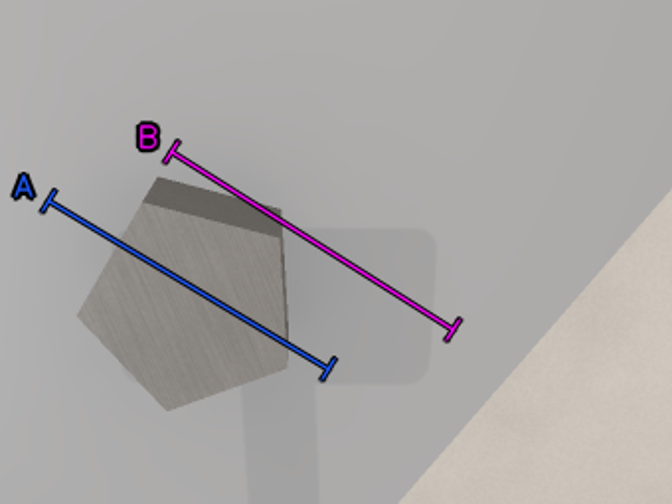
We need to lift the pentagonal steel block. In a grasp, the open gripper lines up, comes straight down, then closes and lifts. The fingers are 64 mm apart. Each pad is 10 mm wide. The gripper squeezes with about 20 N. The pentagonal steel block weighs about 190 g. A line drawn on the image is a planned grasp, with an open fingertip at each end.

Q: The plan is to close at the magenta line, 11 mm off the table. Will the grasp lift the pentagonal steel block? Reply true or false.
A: false
